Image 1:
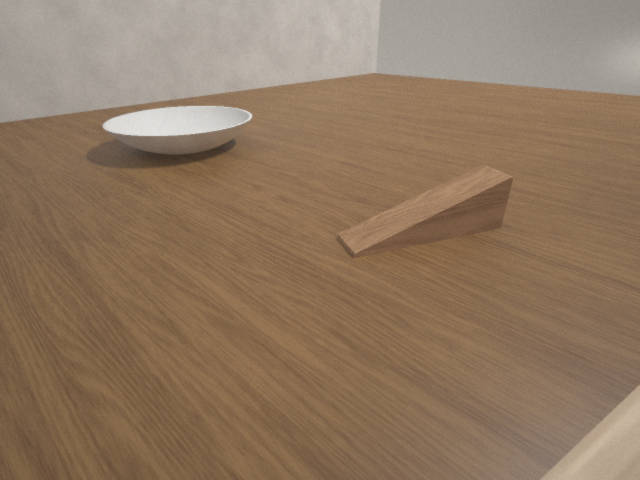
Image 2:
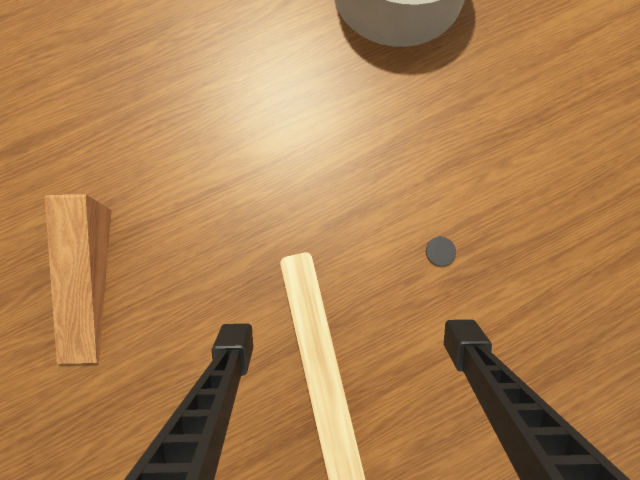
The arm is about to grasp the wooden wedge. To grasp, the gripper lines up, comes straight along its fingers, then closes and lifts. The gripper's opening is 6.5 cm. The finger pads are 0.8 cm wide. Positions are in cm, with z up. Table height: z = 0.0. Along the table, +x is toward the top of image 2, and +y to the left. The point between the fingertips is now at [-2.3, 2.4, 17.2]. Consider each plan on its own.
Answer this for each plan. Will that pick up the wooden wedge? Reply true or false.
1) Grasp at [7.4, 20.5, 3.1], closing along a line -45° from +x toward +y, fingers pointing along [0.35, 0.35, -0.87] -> false
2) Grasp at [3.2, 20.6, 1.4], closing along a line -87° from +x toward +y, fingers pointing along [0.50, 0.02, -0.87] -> true
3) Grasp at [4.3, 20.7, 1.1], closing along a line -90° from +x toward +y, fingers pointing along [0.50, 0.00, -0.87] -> true
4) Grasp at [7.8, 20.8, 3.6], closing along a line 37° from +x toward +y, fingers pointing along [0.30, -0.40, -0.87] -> false
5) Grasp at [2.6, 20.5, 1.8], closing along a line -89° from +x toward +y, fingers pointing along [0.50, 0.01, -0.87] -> true
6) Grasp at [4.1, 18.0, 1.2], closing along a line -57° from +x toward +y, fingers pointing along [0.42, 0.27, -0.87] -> false
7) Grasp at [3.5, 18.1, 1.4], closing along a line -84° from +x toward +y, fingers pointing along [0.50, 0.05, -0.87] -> false
